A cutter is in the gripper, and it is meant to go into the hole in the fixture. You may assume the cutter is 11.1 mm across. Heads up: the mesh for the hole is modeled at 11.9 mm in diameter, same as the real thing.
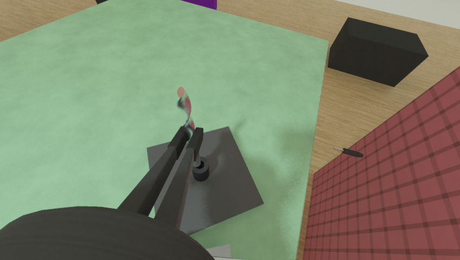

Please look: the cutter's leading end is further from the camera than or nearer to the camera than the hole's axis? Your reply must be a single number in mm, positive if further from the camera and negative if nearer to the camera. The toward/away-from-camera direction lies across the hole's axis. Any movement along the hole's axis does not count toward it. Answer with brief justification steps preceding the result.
Lower end at (196, 163), hole at (199, 164)
Gap along the axis ≈ 8.9 mm
Pushed straight in, it lands at (197, 165)
Its miss has a component of 0.6 px nearer to the camera
Scale that way ≈ 0.69 px/mm
Offset = 0.6 / 0.69 = 0.9 mm
Answer: -0.9
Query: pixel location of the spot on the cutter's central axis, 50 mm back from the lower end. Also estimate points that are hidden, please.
(192, 143)
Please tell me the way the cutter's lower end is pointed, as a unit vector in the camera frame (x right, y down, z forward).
[-0.07, 0.57, 0.82]
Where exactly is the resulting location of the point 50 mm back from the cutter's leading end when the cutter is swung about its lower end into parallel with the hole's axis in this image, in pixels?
(192, 143)
